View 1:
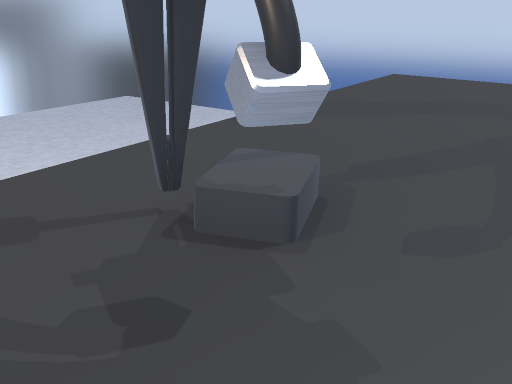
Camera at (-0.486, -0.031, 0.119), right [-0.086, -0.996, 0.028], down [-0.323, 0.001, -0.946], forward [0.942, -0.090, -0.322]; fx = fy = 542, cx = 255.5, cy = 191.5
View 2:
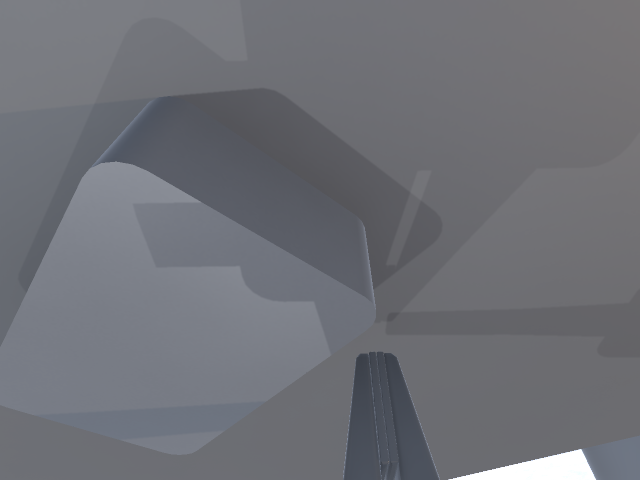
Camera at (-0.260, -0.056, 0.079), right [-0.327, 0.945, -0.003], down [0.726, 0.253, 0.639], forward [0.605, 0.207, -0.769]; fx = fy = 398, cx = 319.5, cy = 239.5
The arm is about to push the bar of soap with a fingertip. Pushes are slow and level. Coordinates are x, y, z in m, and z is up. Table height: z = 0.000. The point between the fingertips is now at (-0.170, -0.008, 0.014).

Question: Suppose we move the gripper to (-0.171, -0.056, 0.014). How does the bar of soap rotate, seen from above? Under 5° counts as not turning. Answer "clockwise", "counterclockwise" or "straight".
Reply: straight

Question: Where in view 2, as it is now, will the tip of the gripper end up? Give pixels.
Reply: (209, 324)
